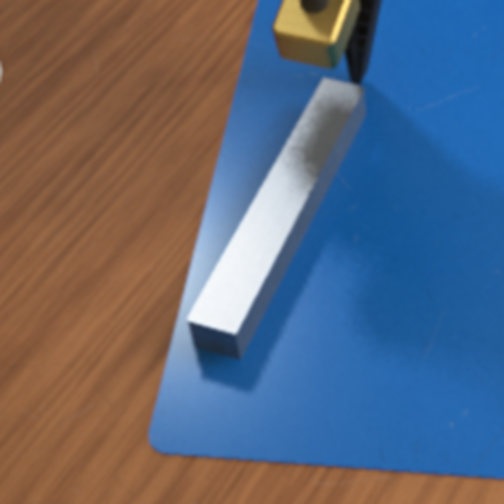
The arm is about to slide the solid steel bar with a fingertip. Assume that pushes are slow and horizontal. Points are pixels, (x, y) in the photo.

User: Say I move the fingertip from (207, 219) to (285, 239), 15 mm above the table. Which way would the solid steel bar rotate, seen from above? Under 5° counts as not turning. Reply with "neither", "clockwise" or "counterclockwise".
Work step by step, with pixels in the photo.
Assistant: In the photo, it goes mostly right.
The center of mass is at (285, 207). Projected to the push's height, it's at (284, 202).
The push's line passes below the center of mass.
Pushing right, below the center of mass, turns it counterclockwise.
Answer: counterclockwise
